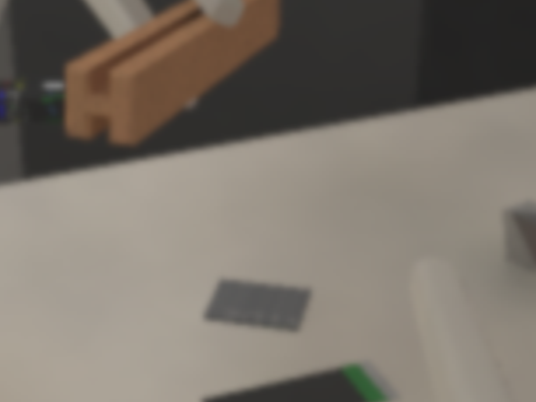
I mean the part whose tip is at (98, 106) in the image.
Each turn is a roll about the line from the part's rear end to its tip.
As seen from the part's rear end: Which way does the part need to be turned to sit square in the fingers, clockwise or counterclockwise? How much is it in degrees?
counterclockwise, 26 degrees
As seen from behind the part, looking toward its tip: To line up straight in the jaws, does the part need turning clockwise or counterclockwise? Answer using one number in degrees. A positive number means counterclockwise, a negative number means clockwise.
+26
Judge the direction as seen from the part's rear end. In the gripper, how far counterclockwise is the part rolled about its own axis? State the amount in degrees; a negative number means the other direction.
-26
